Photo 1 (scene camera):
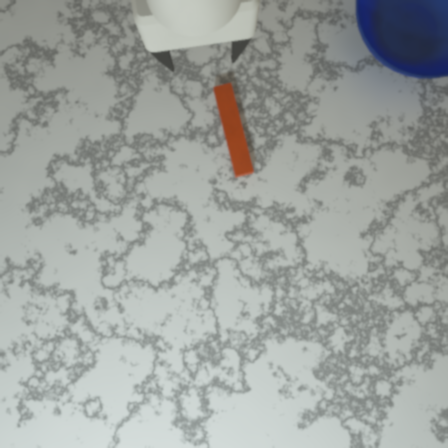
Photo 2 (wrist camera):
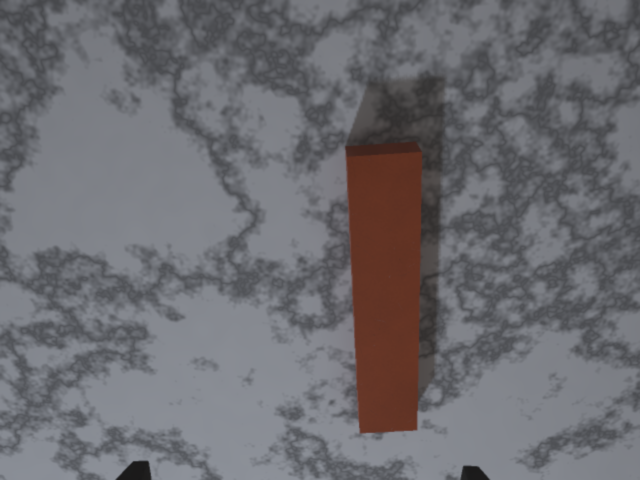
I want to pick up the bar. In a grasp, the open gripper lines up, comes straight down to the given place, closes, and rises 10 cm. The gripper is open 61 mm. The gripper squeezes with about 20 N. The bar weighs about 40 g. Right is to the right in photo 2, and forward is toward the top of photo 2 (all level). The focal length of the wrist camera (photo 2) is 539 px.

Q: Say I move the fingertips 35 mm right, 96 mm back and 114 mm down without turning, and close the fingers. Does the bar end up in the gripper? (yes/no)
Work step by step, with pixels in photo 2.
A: Open fingertips: (323, 414) and (454, 416)
Their height above the table: 6 mm
Way in: clear.
The fingers overlap it by 7 mm from their tips.
Width at the pads: 26 mm
Once gripped, the pads press on it head-on.
Weight: about 40 g
Center of mass: (384, 302), 63 mm horizontally from the middle of where it's gripped
The pads can hold that.
Answer: yes
